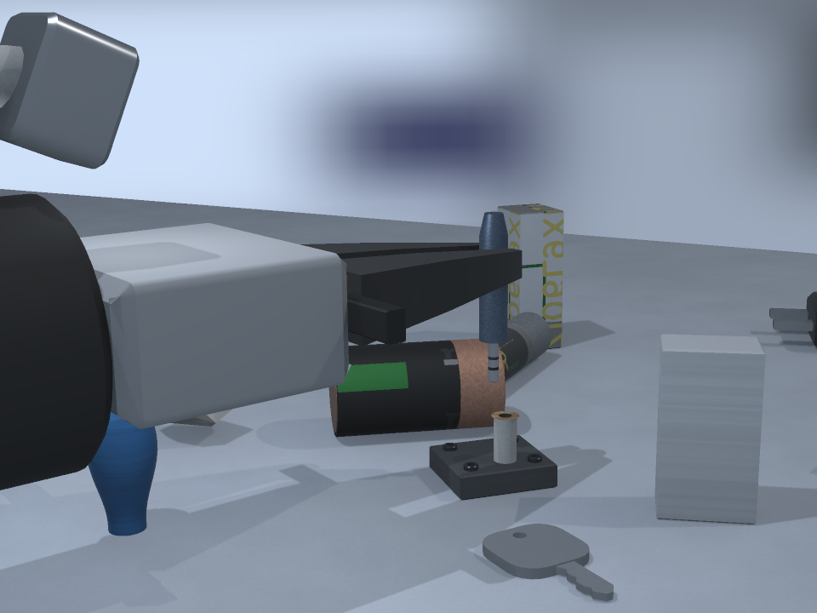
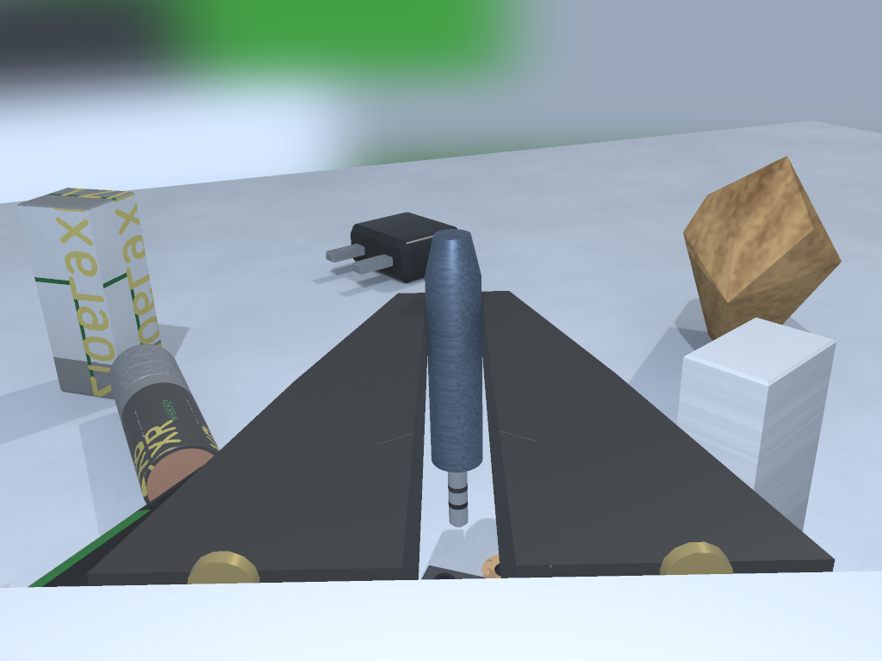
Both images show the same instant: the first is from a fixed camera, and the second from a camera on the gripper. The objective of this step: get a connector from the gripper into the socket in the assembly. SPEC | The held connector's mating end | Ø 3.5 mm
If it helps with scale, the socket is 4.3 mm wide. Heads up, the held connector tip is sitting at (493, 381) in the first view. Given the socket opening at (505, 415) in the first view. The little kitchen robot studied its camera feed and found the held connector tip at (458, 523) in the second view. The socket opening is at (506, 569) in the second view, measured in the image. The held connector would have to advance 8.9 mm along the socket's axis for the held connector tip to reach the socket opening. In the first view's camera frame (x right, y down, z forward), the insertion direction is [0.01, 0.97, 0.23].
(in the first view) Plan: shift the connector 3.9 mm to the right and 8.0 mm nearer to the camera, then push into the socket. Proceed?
Yes. It's already straight, so go ahead.
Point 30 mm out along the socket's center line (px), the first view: (505, 324)
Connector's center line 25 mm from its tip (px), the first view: (493, 306)
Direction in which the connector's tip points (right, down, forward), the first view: [0.01, 0.97, 0.23]
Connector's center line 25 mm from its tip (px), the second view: (455, 403)
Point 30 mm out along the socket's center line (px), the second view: (506, 429)
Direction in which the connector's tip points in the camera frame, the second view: [0.02, 0.92, 0.39]
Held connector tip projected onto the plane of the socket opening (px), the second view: (459, 562)
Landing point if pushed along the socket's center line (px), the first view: (493, 407)
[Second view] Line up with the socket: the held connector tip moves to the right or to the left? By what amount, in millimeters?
8.7 mm right
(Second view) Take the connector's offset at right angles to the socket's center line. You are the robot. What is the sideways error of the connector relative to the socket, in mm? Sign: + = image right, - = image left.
-8.7 mm
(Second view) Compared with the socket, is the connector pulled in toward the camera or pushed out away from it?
Pushed out
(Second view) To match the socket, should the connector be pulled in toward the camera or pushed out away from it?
Pulled in
